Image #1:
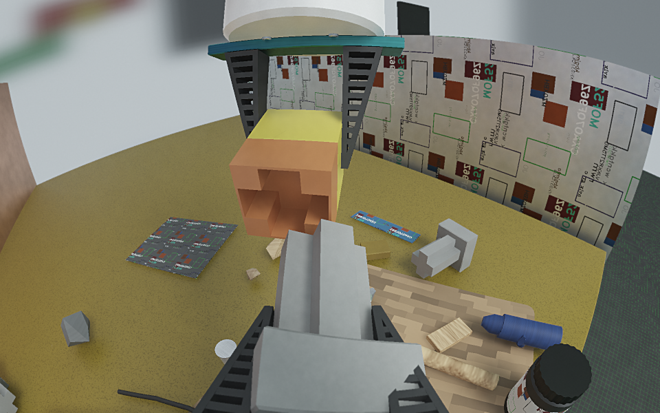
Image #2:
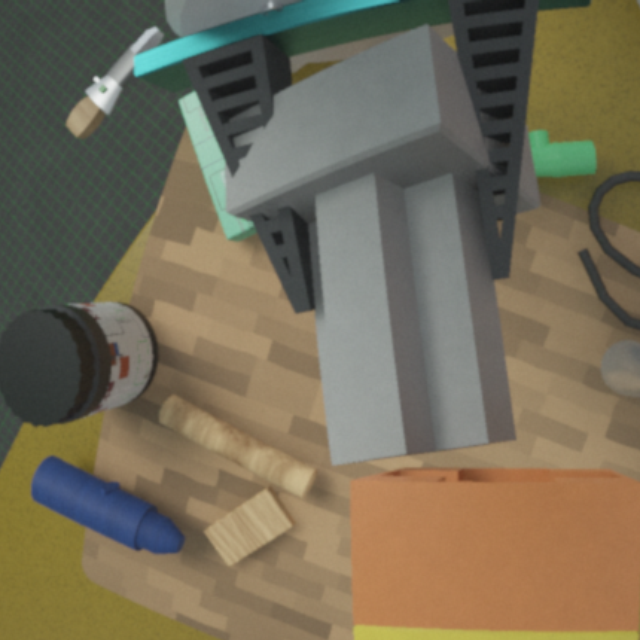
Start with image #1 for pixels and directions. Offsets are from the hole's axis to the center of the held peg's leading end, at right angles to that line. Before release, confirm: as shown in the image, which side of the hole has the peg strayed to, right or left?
Right

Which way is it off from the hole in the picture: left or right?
Right

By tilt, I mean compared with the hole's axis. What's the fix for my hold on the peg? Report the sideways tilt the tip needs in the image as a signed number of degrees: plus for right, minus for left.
8°

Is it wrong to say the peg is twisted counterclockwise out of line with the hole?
Yes

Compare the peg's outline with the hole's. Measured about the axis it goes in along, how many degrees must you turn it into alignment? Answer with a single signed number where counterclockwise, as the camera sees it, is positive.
+20 degrees

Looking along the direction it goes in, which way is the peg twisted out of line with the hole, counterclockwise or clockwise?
It's twisted 20° clockwise out of line.

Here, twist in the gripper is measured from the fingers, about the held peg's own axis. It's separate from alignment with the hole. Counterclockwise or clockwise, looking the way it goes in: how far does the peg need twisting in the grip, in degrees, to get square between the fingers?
counterclockwise, 20 degrees

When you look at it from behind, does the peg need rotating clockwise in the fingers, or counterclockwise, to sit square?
counterclockwise

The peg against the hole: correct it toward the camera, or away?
toward the camera

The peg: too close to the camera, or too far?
Too far

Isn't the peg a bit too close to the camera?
No
